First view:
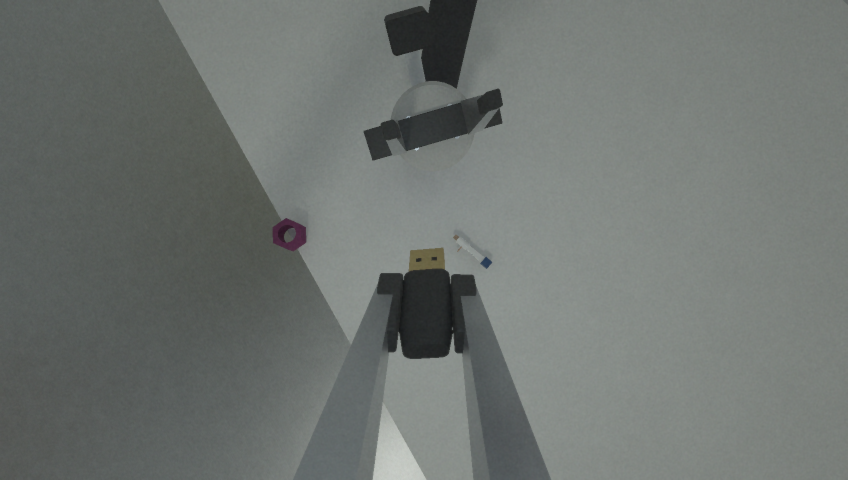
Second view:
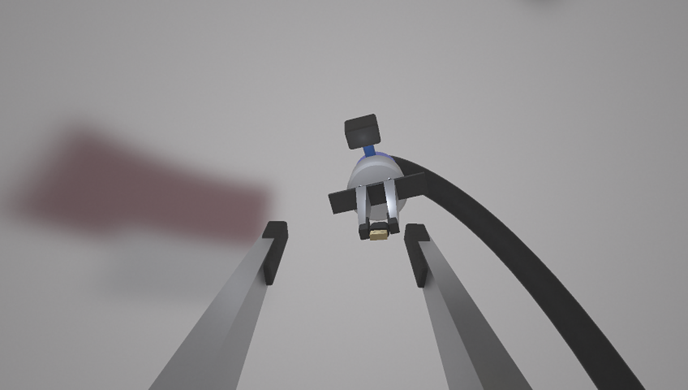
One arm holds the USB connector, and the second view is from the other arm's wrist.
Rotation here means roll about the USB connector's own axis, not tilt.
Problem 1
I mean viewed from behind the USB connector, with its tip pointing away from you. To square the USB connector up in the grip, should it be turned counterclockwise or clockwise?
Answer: clockwise

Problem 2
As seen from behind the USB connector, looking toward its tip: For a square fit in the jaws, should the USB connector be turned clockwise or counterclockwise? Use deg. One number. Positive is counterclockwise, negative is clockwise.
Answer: -8
